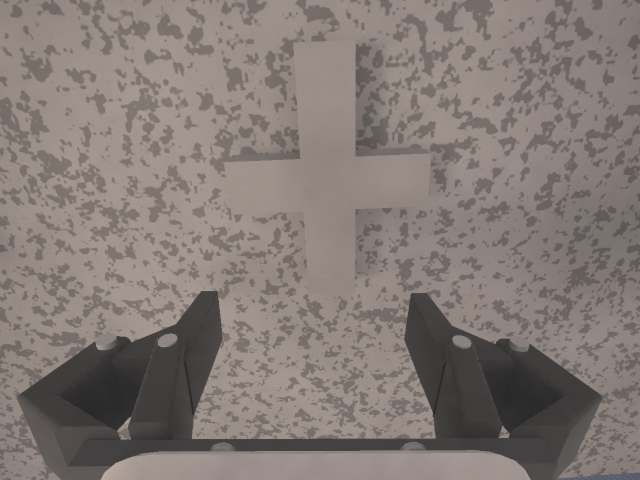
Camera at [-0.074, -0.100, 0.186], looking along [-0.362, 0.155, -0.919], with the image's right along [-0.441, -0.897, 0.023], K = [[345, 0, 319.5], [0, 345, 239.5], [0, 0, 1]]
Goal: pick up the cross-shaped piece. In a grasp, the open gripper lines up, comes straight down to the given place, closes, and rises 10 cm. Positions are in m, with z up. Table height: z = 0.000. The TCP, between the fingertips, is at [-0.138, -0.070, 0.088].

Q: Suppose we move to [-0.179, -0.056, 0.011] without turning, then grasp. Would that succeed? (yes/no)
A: no

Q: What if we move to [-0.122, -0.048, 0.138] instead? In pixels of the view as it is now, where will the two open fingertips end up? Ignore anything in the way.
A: [25, 444] and [344, 443]
